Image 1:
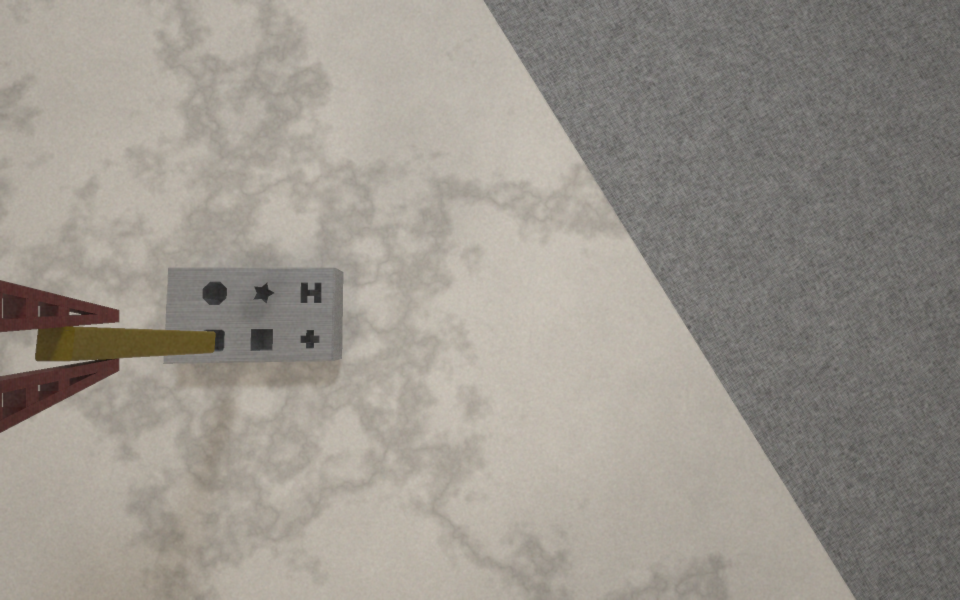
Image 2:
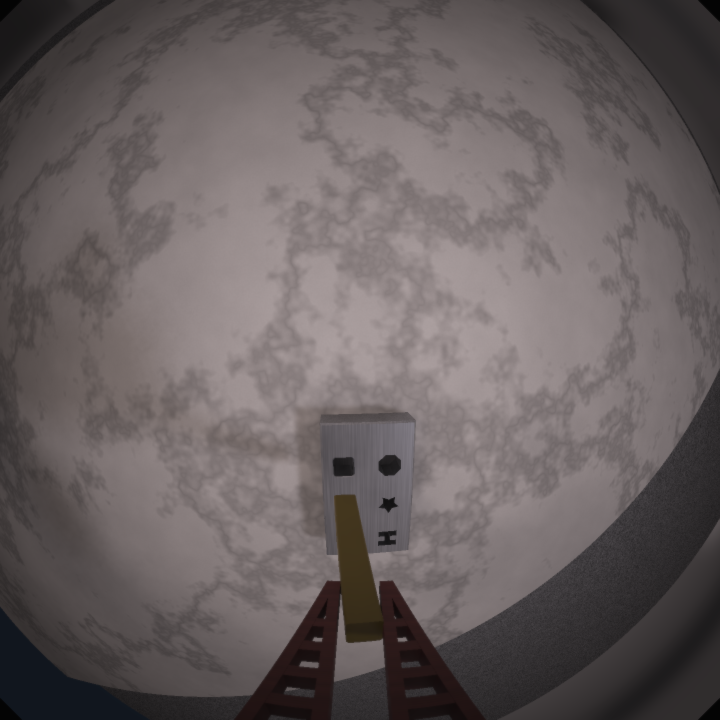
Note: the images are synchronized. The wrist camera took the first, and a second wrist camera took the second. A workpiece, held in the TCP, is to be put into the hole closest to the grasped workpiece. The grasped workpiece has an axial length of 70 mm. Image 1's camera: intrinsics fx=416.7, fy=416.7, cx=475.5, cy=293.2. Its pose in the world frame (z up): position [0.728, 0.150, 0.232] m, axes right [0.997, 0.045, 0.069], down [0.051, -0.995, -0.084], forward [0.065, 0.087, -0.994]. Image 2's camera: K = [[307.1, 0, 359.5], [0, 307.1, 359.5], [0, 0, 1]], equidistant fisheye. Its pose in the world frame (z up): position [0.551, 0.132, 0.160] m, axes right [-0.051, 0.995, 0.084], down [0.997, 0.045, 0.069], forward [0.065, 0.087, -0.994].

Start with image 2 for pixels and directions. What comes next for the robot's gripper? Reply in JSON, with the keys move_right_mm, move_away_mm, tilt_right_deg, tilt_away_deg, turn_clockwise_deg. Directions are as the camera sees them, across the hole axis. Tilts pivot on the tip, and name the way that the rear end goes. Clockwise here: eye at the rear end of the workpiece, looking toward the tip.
{"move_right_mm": 0.7, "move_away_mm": -8.1, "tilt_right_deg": -1, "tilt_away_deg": 0, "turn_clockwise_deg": 0}
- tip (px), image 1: [203, 342]
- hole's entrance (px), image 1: [212, 340]
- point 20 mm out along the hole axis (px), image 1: [187, 341]
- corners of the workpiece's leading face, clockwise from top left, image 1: [193, 331], [215, 331], [214, 353], [191, 353]
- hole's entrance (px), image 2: [343, 467]
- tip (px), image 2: [345, 503]
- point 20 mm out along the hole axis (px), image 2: [345, 485]
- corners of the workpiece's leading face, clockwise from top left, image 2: [333, 494], [355, 494], [355, 512], [334, 512]
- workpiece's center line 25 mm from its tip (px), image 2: [349, 536]
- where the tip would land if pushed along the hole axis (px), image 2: [343, 481]
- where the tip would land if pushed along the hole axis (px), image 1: [229, 340]
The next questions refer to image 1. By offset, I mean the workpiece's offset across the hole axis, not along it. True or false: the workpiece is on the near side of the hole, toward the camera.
True
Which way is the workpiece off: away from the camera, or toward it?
toward
